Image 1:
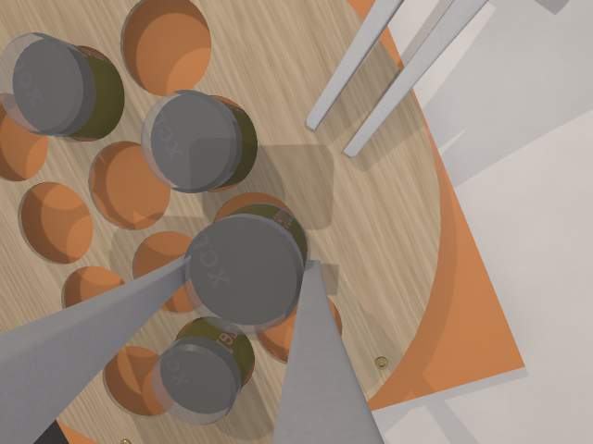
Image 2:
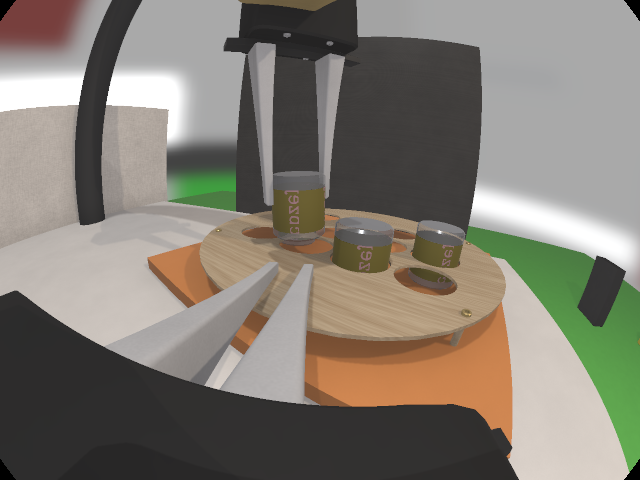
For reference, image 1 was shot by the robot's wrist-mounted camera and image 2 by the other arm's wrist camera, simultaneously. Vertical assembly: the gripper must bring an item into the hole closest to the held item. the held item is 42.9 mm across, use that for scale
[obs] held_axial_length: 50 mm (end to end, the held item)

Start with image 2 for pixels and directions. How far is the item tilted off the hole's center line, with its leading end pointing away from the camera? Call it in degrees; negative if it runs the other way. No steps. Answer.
+4
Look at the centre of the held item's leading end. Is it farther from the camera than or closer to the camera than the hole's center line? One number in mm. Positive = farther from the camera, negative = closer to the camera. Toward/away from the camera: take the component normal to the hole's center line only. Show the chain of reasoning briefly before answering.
Image 2: leading end at (299, 232), hole at (306, 243)
Image 1: leading end at (263, 246), hole at (255, 237)
Let g be the gap along the axis, d the offset away from image 2's camera, and s the offset to the right in image 2
s ≈ -6.5 mm
In image 2 it looks 8.6 mm out along the axis: 0.94 g + 0.33 d + 0.01 s = 8.6
In image 1 it looks -0.1 mm out along the axis: 0.34 g + 0.88 d + 0.34 s = -0.1
Solving: g = 9.7 mm, d = -1.3 mm
Answer: -1.3
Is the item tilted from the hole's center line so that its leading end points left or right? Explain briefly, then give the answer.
Leading end at (299, 232)
30 mm back along its center line: (298, 197)
If it were straight, that would be at (300, 197)
The difference has a component of 2.6 px left
At about 1.25 px/mm, that's 2.6 / 1.25 = 2.1 mm
Its rear end leans asin(2.1 / 30) = 4° that way, so its leading end points right
Answer: right
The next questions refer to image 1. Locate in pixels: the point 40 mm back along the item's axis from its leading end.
(246, 271)
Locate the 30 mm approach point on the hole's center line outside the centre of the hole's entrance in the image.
(236, 253)
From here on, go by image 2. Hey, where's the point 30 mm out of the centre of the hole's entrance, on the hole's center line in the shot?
(308, 209)
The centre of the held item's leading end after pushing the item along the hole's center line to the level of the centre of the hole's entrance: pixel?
(298, 243)
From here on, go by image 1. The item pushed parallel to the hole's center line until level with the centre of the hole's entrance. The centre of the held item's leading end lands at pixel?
(267, 242)
